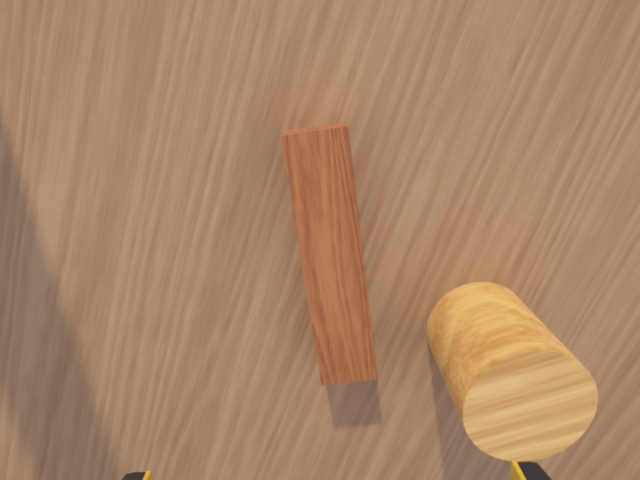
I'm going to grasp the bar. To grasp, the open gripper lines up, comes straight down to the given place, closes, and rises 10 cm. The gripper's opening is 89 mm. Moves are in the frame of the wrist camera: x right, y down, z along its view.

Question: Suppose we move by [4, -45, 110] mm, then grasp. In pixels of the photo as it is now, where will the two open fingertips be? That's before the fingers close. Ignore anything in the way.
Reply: [243, 269] and [423, 263]

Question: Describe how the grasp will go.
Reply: It's held firmly, and lifts cleanly.

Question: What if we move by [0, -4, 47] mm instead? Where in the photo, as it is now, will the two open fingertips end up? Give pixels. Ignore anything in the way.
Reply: [202, 395] and [453, 388]

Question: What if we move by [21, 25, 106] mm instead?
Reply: [276, 413] and [460, 408]

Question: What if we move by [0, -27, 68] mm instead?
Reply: [216, 320] and [437, 313]

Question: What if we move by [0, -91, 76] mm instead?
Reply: [220, 165] and [432, 158]

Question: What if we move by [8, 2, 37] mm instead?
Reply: [216, 425] and [486, 418]

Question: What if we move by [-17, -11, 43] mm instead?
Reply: [151, 381] and [408, 373]
